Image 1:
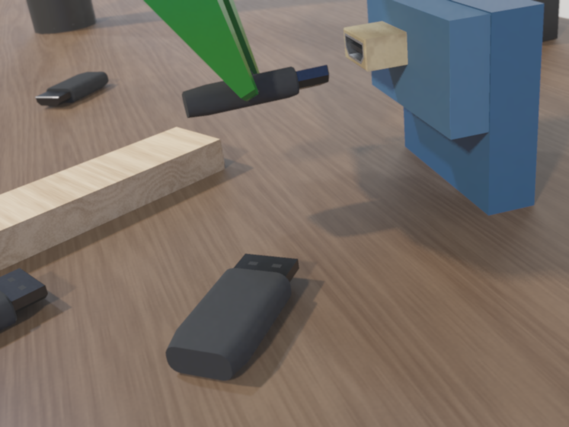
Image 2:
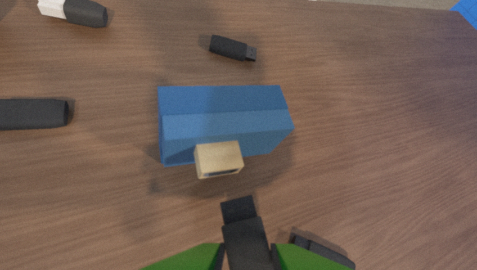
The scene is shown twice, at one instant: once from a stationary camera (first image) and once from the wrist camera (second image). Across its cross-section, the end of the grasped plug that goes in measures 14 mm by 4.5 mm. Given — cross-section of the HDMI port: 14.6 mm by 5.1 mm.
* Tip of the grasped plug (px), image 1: (323, 75)
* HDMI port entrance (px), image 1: (354, 49)
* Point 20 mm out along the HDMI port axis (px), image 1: (286, 61)
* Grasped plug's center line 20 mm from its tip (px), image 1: (253, 90)
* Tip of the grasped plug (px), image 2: (236, 199)
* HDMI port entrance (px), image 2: (221, 172)
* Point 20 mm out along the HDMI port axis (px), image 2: (231, 221)
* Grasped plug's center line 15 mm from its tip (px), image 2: (244, 236)
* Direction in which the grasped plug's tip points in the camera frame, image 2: [-0.23, -0.90, 0.36]
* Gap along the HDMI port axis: 11.2 mm
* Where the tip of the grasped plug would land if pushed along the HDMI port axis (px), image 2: (230, 174)
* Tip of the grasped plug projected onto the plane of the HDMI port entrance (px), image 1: (361, 68)
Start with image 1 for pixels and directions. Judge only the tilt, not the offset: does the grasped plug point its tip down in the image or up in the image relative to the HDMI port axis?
Up
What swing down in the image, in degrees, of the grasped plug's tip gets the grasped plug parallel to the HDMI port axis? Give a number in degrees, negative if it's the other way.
2
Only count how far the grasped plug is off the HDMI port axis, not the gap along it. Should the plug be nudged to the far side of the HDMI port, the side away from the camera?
Yes
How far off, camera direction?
3.9 mm too close to the camera.
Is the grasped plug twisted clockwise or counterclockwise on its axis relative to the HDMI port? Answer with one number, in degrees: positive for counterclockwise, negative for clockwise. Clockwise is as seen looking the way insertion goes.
19
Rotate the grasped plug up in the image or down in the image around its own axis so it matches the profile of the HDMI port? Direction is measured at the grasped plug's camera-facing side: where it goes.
Down
